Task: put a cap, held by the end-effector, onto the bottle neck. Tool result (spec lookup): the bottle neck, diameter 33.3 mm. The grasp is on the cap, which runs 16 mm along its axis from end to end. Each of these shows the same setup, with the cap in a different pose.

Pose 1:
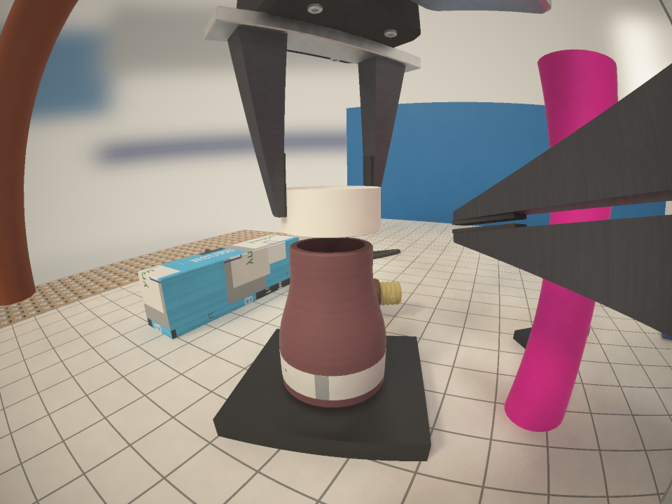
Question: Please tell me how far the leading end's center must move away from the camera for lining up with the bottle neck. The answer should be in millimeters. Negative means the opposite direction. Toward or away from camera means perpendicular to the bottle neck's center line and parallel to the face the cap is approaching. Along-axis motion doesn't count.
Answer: 0.0

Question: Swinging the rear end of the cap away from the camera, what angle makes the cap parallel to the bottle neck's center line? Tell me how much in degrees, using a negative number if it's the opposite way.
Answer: 0.0

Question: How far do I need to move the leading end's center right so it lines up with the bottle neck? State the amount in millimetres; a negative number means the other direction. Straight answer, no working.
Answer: 0.0

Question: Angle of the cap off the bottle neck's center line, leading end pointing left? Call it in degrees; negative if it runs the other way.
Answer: 0.0
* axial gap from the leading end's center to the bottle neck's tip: 6.3 mm

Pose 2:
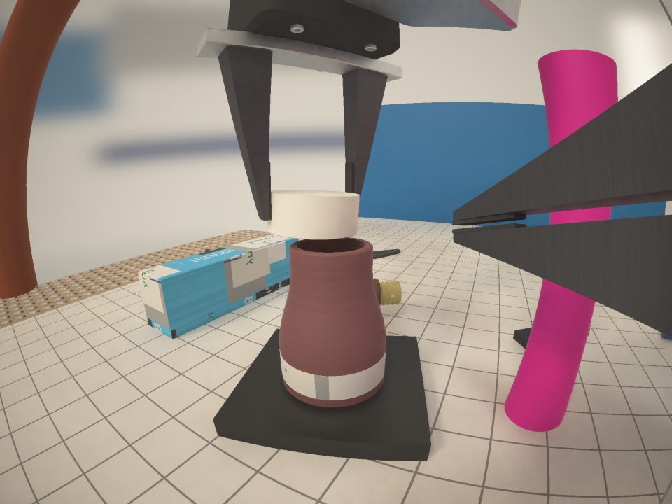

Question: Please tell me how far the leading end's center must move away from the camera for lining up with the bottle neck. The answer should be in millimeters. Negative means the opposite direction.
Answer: -11.3

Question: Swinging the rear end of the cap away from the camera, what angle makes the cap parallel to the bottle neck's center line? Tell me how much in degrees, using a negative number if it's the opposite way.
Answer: 0.6

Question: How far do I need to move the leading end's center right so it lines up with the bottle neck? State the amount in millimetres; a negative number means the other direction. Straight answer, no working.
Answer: 7.7

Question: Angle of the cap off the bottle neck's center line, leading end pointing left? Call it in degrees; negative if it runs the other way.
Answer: 3.5
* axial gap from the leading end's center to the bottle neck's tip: 3.9 mm

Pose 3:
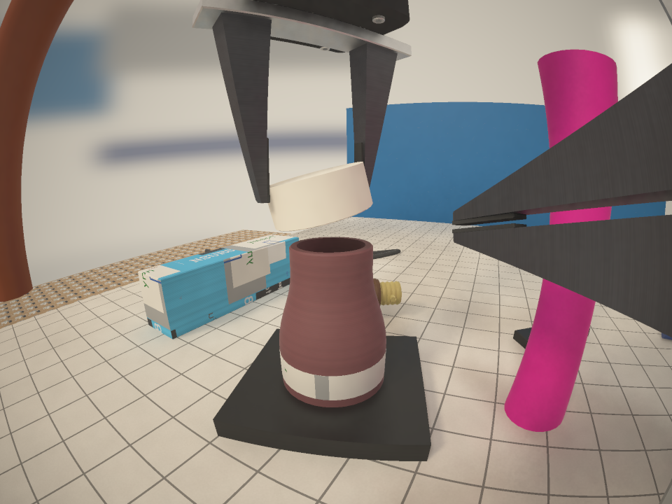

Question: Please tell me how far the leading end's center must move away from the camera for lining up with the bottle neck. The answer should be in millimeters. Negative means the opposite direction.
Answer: 0.8

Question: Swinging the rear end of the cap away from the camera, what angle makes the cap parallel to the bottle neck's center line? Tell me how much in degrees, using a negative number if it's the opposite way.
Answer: 3.7

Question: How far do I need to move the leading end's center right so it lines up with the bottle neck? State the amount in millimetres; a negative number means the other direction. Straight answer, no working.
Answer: 2.6

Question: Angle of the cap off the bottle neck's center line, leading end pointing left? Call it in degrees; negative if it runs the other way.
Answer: -13.5
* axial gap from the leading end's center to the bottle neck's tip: 12.0 mm

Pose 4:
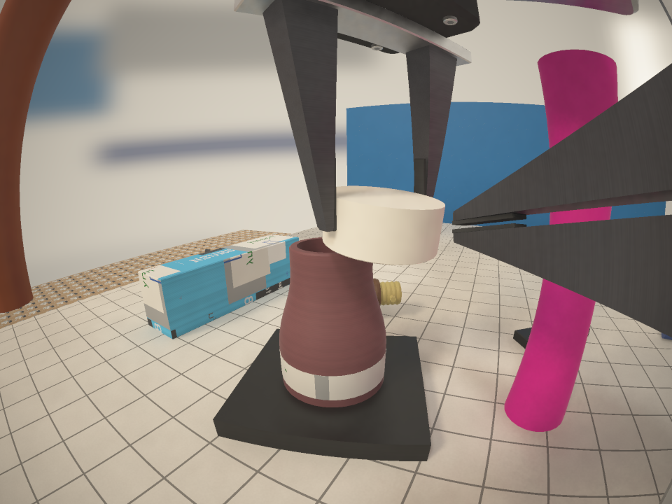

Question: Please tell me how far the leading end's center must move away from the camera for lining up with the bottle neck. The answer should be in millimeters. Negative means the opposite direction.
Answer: 18.1

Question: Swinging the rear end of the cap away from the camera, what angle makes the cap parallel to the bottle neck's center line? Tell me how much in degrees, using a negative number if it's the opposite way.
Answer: 6.0

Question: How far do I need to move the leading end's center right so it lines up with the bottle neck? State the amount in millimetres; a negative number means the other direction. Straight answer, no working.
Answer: -17.8

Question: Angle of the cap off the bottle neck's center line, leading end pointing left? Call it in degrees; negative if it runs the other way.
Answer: 5.4
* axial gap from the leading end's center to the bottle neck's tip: 4.3 mm

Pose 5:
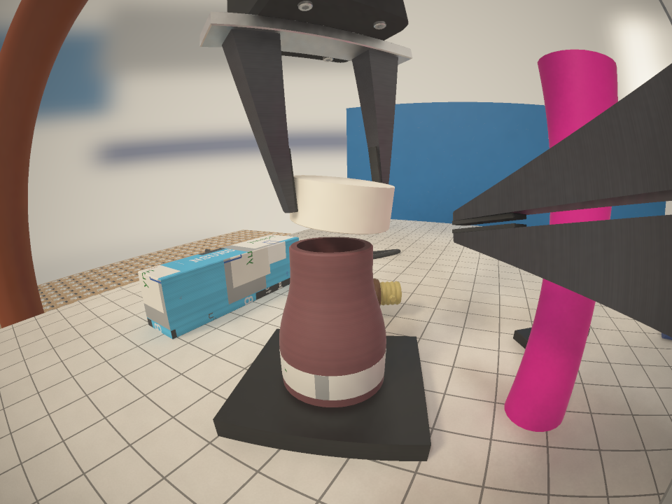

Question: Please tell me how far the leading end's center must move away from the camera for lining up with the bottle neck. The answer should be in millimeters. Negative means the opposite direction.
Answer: 0.5

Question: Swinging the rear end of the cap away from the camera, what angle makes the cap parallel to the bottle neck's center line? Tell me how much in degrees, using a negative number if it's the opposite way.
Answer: 3.1

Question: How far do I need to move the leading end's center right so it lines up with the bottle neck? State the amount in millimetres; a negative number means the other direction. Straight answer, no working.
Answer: -3.4

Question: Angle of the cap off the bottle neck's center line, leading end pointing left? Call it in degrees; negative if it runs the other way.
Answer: 6.4
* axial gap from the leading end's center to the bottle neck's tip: 9.0 mm

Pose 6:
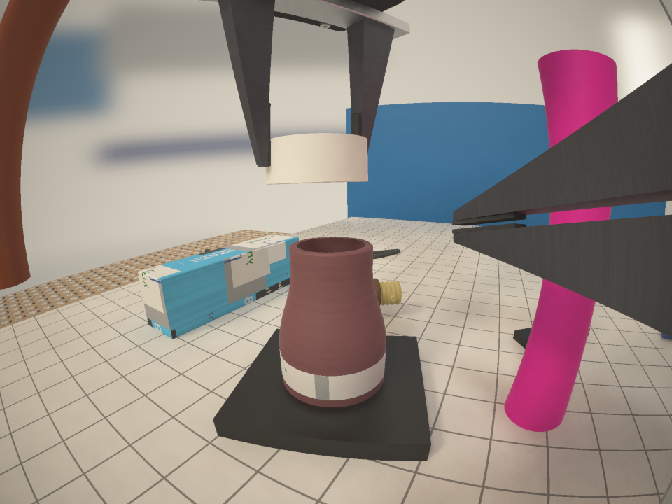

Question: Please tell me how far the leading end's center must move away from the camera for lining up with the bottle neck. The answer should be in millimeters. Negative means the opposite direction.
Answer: 0.7

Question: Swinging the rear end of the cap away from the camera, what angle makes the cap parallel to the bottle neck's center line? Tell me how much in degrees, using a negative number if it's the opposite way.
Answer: -0.7

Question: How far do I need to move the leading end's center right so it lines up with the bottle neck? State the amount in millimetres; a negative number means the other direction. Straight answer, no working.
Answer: 5.0

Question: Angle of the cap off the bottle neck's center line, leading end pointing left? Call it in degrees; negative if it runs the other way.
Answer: -0.6
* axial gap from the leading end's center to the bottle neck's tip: 24.4 mm

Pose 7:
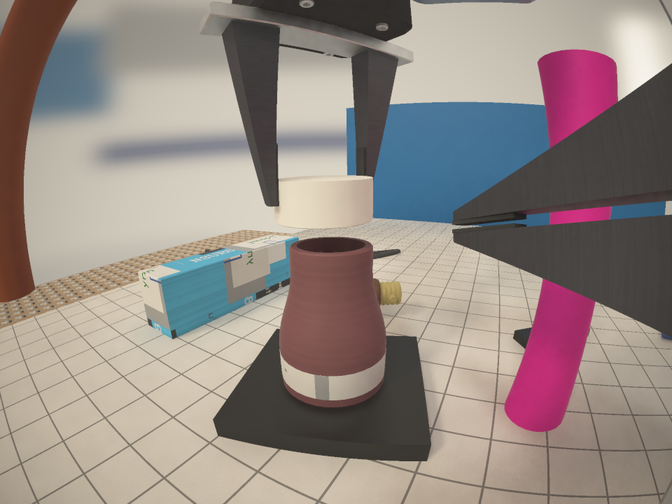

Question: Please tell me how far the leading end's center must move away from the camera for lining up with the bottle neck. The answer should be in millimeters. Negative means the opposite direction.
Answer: -2.4

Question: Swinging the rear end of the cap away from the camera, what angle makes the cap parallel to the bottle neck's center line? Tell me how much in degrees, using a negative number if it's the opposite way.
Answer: 3.1

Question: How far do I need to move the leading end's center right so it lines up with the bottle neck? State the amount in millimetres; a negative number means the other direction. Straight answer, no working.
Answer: 2.7

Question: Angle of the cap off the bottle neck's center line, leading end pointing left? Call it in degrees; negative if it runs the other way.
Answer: -0.5
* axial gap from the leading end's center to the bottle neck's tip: 10.0 mm

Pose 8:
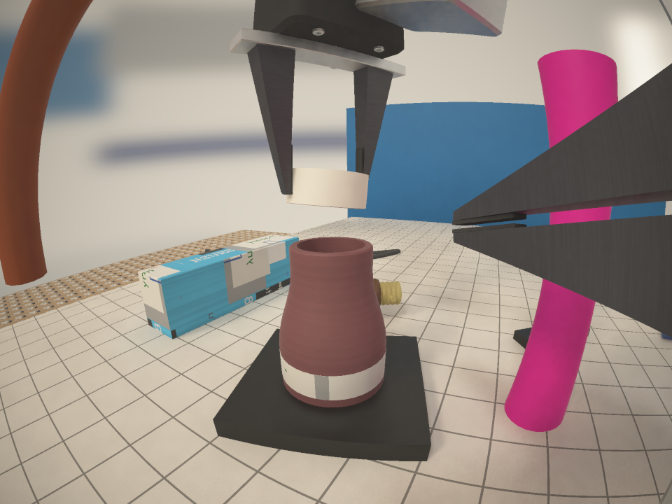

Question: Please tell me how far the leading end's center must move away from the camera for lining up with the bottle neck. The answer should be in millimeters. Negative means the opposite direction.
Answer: -31.7

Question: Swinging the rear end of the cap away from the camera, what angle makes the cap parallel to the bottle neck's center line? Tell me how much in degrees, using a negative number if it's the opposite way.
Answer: -3.5

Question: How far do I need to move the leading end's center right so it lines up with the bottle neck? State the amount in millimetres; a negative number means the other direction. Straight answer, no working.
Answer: 1.9

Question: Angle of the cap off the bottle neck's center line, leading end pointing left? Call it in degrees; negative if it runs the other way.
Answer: 5.6
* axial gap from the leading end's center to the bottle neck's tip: 12.6 mm
